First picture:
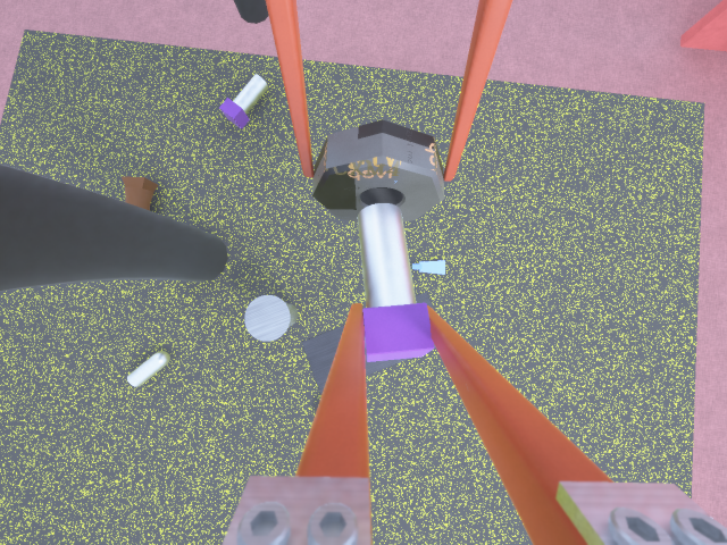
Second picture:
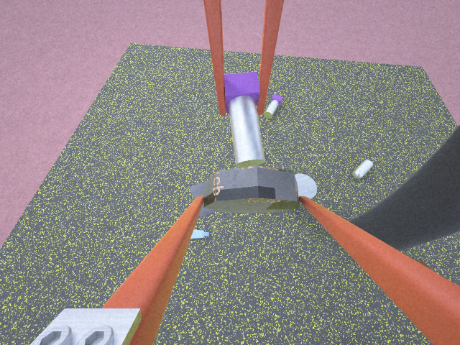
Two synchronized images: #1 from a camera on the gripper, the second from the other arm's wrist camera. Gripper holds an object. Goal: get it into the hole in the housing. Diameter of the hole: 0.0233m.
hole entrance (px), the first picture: (381, 199)
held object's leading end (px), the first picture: (379, 216)
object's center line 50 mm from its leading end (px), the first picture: (391, 309)
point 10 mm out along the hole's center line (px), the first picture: (381, 216)
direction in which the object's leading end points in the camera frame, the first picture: [-0.09, -0.92, 0.38]
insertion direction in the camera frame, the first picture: [0.03, -0.97, 0.26]
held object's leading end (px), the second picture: (250, 163)
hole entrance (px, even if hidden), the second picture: (248, 180)
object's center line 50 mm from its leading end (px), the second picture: (242, 105)
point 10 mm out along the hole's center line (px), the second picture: (248, 168)
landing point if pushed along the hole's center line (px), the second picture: (250, 178)
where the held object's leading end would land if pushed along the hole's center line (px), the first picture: (379, 195)
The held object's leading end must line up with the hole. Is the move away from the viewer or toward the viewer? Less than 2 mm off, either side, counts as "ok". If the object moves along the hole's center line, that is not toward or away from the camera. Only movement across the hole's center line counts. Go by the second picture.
away
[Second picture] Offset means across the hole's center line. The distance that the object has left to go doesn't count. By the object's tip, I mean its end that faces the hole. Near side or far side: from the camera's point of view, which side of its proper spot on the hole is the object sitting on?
Near side
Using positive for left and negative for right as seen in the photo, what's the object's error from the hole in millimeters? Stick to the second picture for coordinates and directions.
-2 mm
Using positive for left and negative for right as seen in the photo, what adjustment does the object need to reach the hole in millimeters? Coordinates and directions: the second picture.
+2 mm
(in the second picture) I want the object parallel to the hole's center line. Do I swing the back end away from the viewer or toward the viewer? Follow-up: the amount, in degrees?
away, 8°
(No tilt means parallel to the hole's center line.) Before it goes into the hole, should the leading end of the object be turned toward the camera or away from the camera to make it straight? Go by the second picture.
toward
